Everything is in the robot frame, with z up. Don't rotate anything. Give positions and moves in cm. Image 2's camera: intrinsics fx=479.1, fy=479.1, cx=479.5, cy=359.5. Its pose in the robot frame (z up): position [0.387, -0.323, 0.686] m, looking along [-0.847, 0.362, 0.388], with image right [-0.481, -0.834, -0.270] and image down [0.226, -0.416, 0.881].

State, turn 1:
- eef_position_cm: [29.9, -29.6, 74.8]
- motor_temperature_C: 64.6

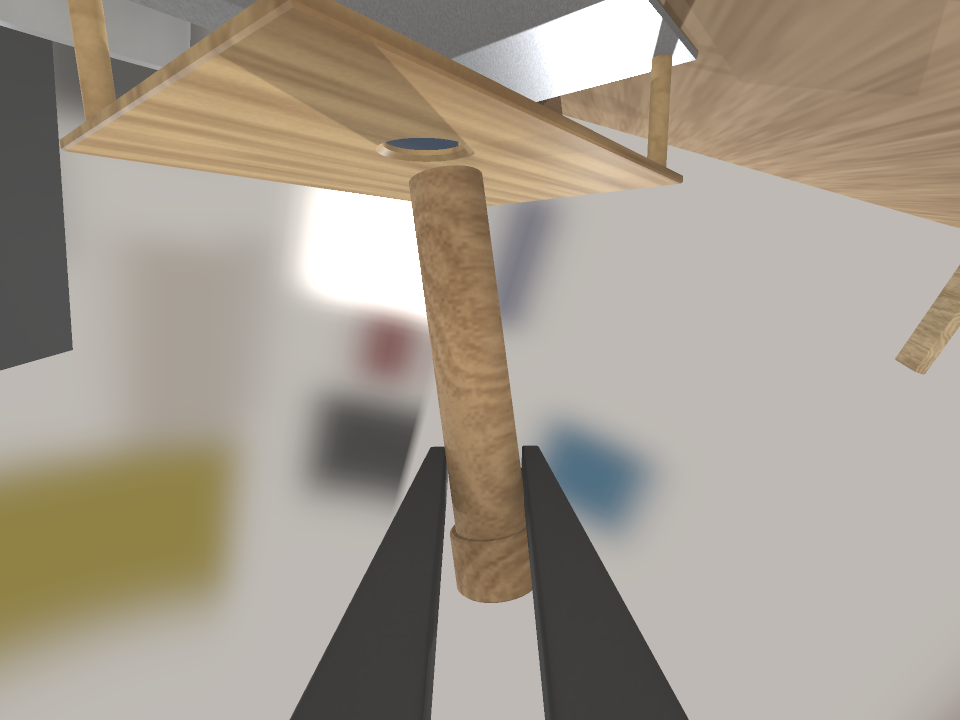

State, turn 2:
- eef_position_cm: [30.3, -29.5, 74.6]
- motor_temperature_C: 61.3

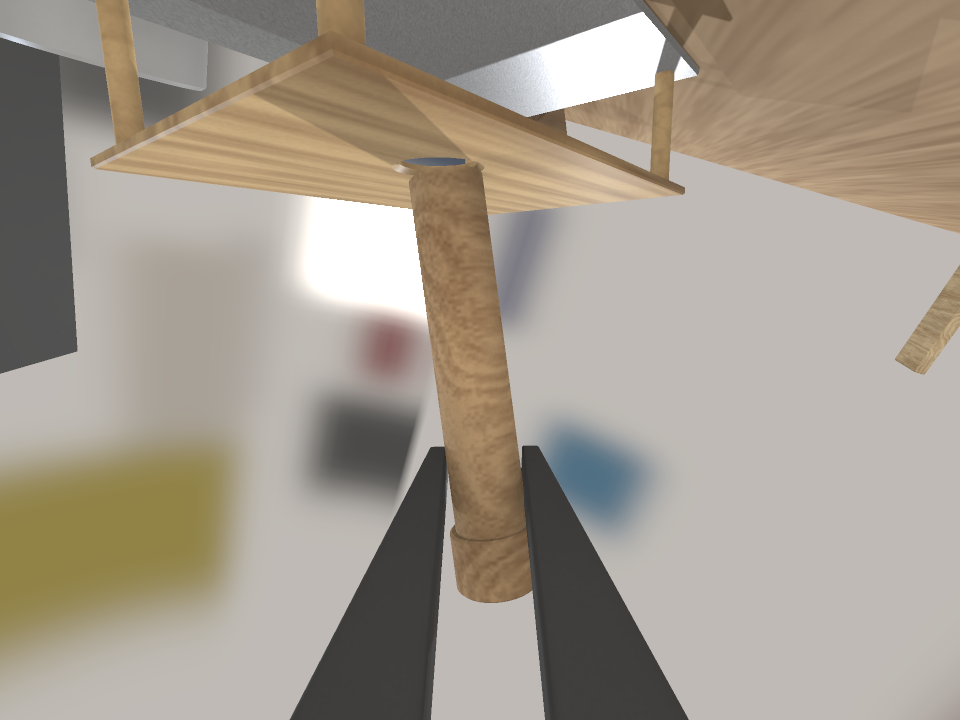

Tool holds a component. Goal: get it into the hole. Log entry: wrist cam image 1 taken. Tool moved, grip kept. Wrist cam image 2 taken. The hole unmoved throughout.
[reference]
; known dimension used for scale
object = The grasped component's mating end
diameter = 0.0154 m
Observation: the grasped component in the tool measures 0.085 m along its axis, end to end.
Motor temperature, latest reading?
61.3 C
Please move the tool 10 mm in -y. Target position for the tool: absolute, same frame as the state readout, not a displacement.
[30.3, -30.5, 74.6]
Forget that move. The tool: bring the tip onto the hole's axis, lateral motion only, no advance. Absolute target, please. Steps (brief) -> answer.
Now at [30.3, -29.5, 74.6]
Move by [0.4, -0.1, 0.0]
x: 30.3 + 0.4 = 30.7
y: -29.5 - 0.1 = -29.6
z: 74.6 + 0.0 = 74.6
=> [30.7, -29.6, 74.6]
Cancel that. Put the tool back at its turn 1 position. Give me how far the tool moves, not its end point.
[-0.4, -0.1, 0.2]
